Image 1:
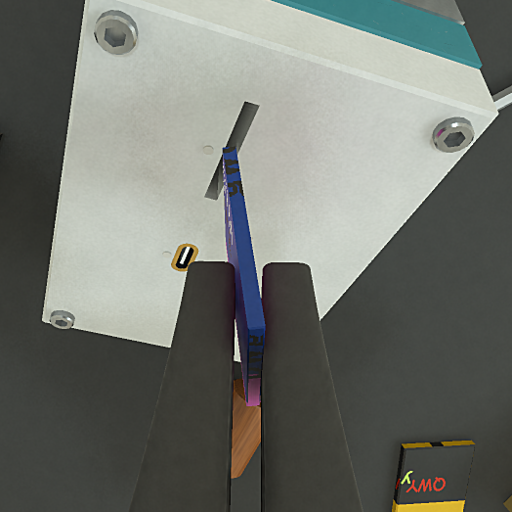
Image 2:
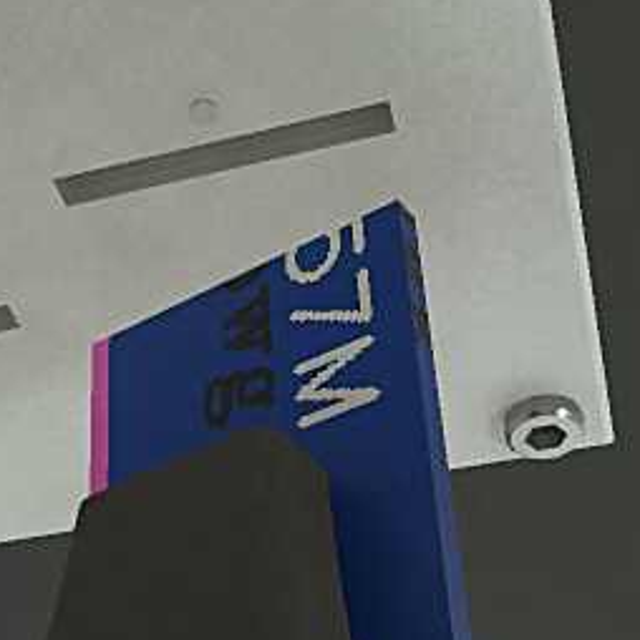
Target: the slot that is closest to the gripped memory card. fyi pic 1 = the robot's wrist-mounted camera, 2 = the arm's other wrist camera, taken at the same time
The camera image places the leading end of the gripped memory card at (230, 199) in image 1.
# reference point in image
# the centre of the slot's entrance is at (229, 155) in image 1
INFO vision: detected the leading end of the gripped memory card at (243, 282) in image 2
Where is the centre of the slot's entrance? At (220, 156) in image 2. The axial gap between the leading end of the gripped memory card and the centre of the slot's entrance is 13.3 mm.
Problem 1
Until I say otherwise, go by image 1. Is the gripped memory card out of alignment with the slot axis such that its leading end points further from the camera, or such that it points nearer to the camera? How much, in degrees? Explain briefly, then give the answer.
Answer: If it were straight, the gripped memory card would be seen about 45° from end-on
It's seen about 48° from end-on
Its rear end leans 48 - 45 = 3° further from the camera, so its leading end points nearer to the camera
Answer: 3 deg nearer
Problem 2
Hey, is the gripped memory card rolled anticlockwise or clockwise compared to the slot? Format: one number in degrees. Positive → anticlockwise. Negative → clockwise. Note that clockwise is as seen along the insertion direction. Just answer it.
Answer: 19
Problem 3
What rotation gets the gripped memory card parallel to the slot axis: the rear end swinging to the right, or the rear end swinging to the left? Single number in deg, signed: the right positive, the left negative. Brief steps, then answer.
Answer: Leading end at (230, 199)
30 mm back along its center line: (252, 358)
If it were straight, that would be at (222, 355)
The difference has a component of 30.7 px to the right
At about 7.29 px/mm, that's 30.7 / 7.29 = 4.2 mm
Its rear end leans asin(4.2 / 30) = 8° that way, so its leading end points to the left
Answer: -8
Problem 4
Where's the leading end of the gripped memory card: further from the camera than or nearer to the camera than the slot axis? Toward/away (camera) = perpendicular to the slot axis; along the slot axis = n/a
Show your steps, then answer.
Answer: Image 1: leading end at (230, 199), slot at (229, 155)
Image 2: leading end at (243, 282), slot at (220, 156)
Let g be the gap along the axis, d the offset away from image 1's camera, and s the offset to the right in image 1
s ≈ 0.5 mm
In image 1 it looks 7.4 mm out along the axis: 0.65 g + 0.76 d = 7.4
In image 2 it looks 1.7 mm across the axis (right is positive): -0.83 d + 0.56 s = 1.7
Solving: g = 13.4 mm, d = -1.7 mm
Answer: Nearer
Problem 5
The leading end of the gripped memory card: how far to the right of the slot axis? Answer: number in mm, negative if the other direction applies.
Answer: 0.5
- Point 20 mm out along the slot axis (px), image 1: (225, 235)
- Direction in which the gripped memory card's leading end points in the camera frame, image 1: [-0.08, -0.79, 0.61]
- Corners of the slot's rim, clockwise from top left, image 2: (52, 179), (388, 100), (396, 131), (66, 206)
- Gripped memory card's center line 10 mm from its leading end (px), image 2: (250, 412)
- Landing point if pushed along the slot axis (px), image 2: (244, 150)
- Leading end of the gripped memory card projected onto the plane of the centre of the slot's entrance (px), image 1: (232, 148)
